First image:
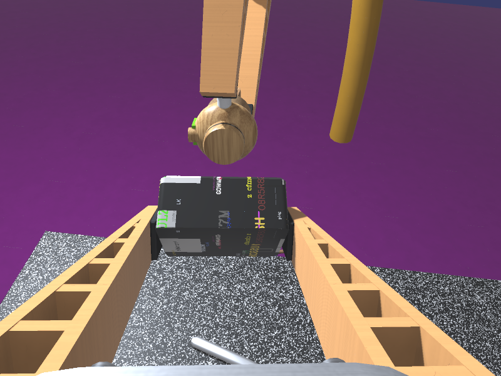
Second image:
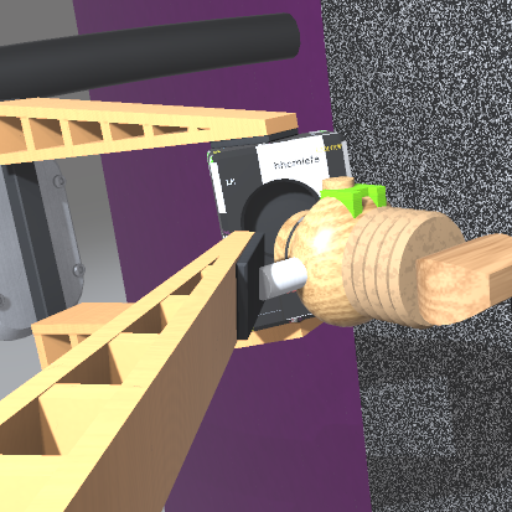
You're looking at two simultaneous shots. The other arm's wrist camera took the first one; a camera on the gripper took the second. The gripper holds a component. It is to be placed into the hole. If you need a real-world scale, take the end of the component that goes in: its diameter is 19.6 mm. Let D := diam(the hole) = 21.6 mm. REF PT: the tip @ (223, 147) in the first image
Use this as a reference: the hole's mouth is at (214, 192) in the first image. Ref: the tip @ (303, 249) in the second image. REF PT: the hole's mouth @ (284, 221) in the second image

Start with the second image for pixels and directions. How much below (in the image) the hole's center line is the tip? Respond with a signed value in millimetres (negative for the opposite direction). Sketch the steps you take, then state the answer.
Tip at (303, 249), hole at (284, 221)
Gap along the axis ≈ 24.0 mm
Pushed straight in, it lands at (290, 233)
Its miss has a component of 12.3 px toward the bottom of the picture
Scale that way ≈ 3.58 px/mm
Offset = 12.3 / 3.58 = 3.4 mm
Final answer: 3.4
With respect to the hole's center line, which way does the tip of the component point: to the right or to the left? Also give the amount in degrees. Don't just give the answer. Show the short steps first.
Tip at (303, 249)
50 mm back along its center line: (464, 275)
If it were straight, that would be at (346, 299)
The difference has a component of 129.9 px to the right
At about 4.9 px/mm, that's 129.9 / 4.9 = 26.5 mm
Its back end leans asin(26.5 / 50) = 32° that way, so its tip points to the left
Final answer: 32° left
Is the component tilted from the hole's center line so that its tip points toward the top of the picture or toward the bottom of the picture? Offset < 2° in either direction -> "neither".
neither
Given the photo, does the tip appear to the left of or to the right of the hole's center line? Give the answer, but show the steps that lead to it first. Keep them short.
Tip at (303, 249), hole at (284, 221)
Gap along the axis ≈ 24.0 mm
Pushed straight in, it lands at (290, 233)
Its miss has a component of 5.3 px to the right
Scale that way ≈ 3.66 px/mm
Offset = 5.3 / 3.66 = 1.4 mm
Final answer: right
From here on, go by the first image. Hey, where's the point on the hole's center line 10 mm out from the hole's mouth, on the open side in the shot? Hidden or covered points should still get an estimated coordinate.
(215, 172)
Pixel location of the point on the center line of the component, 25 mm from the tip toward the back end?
(226, 126)
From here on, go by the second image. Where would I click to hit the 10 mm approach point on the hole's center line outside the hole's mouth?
(289, 226)
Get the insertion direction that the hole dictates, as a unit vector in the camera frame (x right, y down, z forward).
[-0.32, -0.10, 0.94]
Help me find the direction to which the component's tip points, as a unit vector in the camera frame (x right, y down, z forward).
[-0.78, -0.06, 0.63]
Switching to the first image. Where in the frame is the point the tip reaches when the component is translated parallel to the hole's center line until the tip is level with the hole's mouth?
(222, 193)
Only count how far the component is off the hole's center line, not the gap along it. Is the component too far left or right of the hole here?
right
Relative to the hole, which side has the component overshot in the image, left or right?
Right
